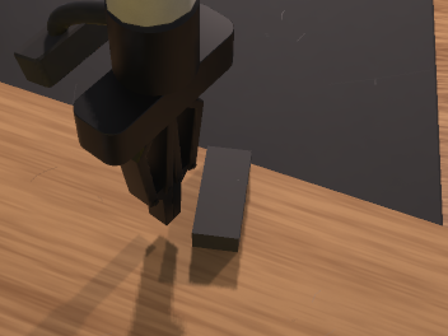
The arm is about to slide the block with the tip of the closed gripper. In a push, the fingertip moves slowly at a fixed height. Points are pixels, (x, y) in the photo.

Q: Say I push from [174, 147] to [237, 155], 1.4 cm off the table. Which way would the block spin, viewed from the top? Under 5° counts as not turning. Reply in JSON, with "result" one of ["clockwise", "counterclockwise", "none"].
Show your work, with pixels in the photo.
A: In the photo, it goes mostly right.
The center of mass is at [222, 197].
The push's line passes above the center of mass.
Pushing right, above the center of mass, turns it clockwise.
Answer: {"result": "clockwise"}
